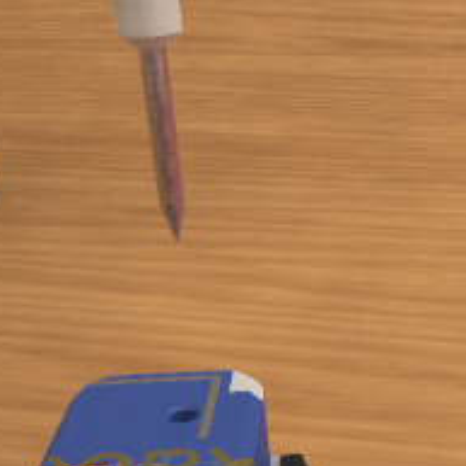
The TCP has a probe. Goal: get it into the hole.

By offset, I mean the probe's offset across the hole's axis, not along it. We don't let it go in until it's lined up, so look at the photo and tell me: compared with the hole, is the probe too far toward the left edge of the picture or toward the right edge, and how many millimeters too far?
Toward the right edge, 3 mm

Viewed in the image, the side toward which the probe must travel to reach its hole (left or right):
Left

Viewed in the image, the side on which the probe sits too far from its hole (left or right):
Right

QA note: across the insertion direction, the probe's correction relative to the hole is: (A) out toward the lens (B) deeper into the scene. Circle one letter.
A

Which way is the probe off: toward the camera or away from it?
Away from the camera, 13 mm.
